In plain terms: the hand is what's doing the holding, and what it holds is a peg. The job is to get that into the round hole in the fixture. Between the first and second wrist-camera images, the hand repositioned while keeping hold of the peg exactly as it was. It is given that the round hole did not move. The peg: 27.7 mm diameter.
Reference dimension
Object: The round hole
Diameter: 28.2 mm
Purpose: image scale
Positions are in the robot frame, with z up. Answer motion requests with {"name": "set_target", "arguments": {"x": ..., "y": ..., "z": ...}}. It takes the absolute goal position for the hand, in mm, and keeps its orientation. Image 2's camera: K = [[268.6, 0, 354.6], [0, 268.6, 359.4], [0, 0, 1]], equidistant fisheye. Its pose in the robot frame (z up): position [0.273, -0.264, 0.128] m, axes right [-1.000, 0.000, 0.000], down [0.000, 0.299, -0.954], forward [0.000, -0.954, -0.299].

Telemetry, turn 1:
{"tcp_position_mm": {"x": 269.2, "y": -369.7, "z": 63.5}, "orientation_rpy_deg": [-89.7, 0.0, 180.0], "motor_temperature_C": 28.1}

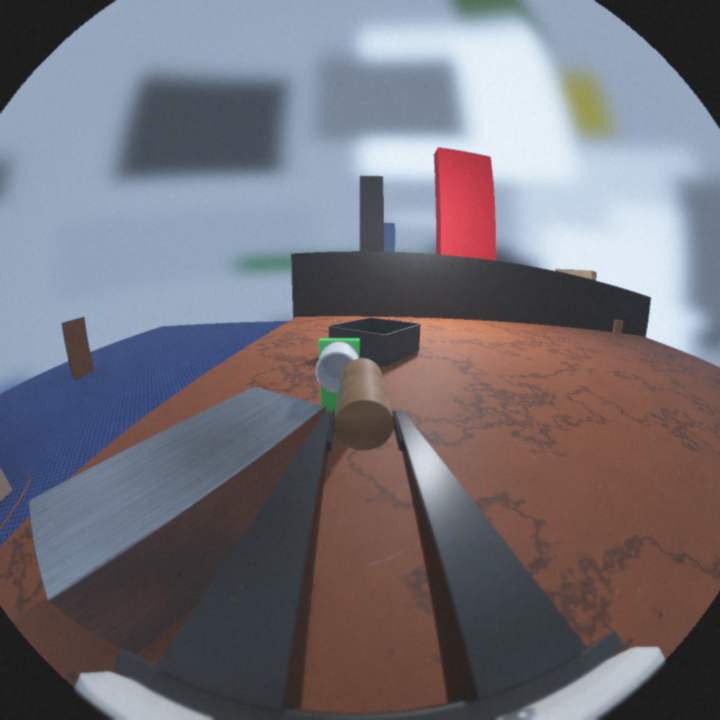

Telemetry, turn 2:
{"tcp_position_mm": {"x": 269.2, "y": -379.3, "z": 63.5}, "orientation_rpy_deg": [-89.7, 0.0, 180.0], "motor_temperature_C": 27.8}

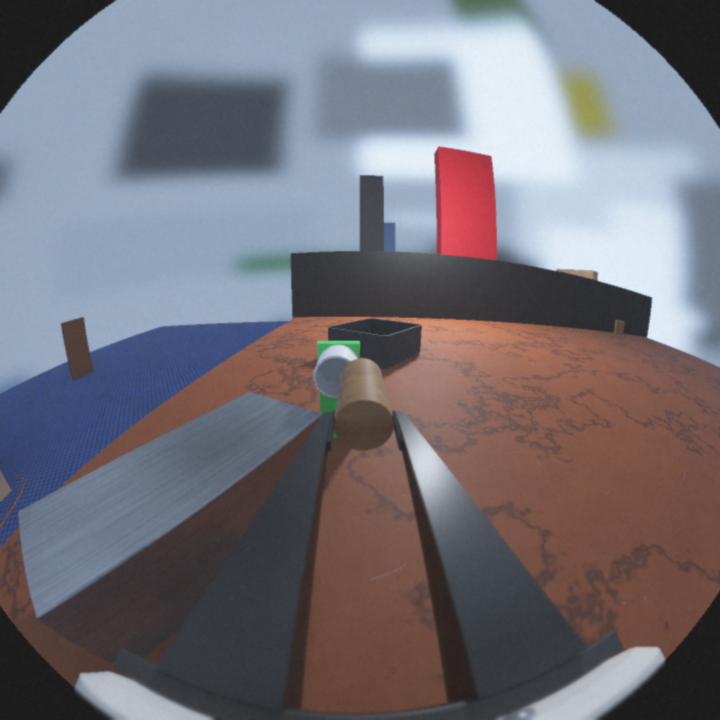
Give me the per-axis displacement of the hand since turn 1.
{"x": 0.0, "y": -9.6, "z": 0.0}
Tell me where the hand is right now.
{"x": 269.2, "y": -379.3, "z": 63.5}
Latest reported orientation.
[-89.7, 0.0, 180.0]
